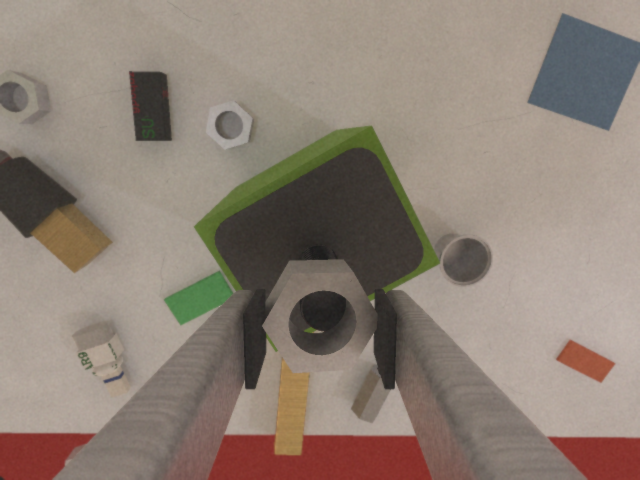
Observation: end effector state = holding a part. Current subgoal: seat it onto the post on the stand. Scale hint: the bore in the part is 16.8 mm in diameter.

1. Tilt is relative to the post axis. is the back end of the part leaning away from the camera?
no
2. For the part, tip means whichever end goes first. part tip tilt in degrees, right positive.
-4
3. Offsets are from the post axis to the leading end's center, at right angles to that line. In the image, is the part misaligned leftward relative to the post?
Yes
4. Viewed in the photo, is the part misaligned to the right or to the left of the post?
Left
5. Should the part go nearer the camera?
No
